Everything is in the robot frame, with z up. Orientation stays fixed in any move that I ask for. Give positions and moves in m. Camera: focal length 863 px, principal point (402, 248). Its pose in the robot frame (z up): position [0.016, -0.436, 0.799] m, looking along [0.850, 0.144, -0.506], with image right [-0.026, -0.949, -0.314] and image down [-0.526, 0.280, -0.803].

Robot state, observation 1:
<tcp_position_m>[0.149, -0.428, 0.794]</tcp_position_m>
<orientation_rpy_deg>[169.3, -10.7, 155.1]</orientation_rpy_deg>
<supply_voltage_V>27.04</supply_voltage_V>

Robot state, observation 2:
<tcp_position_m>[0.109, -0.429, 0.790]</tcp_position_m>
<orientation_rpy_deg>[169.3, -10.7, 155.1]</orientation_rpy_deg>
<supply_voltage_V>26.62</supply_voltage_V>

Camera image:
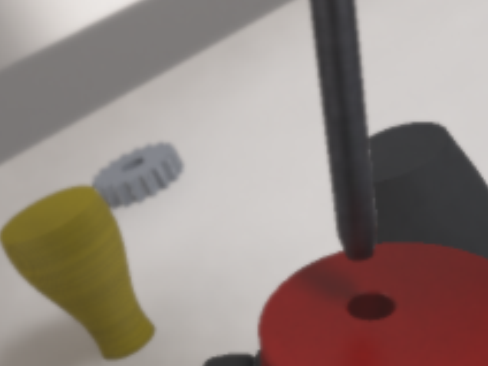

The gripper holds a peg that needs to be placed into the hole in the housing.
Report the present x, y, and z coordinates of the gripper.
[0.109, -0.429, 0.790]
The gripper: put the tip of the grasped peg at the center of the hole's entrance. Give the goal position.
[0.108, -0.428, 0.783]
